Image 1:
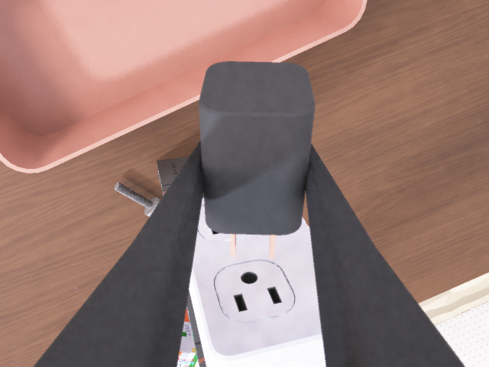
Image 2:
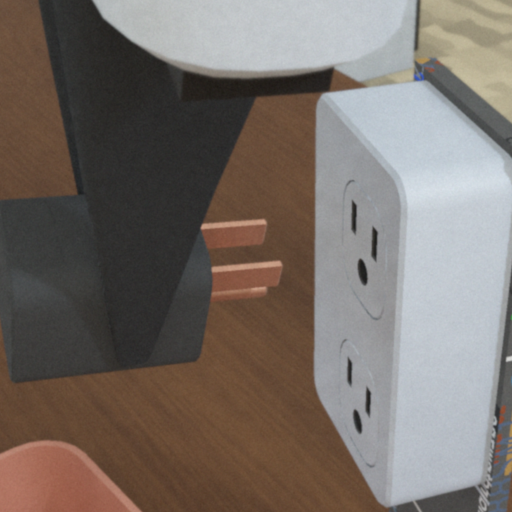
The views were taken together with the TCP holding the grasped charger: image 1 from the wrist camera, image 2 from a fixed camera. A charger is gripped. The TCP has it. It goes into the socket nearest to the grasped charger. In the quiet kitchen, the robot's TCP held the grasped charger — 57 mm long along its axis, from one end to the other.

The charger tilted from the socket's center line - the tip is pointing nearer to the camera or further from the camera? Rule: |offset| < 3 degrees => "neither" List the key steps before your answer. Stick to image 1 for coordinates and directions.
If it were straight, the charger would be seen about 51° from end-on
It's seen about 46° from end-on
Its back end leans 51 - 46 = 5° nearer to the camera, so its tip points further from the camera
Final answer: Further
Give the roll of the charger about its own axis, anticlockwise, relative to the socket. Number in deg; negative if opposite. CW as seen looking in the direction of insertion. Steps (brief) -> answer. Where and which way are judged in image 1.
Across its tip, its midline runs from (231, 239) to (273, 240)
Matched to the socket, that would run from (232, 244) to (272, 236)
So it's rolled about 17° clockwise
Final answer: -17
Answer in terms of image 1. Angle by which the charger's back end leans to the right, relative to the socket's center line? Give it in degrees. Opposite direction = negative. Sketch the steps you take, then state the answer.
Tip at (252, 240)
50 mm back along its center line: (256, 108)
If it were straight, that would be at (251, 101)
The difference has a component of 4.5 px to the right
At about 3.6 px/mm, that's 4.5 / 3.6 = 1.2 mm
Its back end leans asin(1.2 / 50) = 1° that way, so its tip points to the left
Final answer: 1
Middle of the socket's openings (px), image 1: (253, 288)
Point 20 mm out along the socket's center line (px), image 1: (253, 246)
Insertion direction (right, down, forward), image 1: [0.01, 0.85, 0.52]
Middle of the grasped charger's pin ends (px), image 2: (268, 268)
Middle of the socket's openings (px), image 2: (363, 250)
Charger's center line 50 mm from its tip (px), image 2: (38, 289)
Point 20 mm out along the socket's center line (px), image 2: (279, 264)
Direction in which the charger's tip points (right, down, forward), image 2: [0.93, -0.10, 0.34]
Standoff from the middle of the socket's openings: 22.6 mm
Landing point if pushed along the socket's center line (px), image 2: (363, 251)
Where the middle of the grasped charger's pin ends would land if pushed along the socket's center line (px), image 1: (253, 288)
